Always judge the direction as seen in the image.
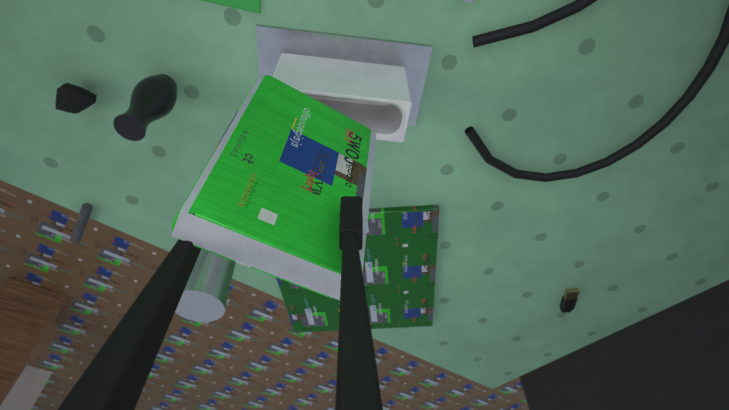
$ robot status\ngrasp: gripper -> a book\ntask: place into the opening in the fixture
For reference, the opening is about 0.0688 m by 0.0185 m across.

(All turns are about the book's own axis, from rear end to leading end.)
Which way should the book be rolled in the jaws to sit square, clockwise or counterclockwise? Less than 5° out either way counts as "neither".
Counterclockwise
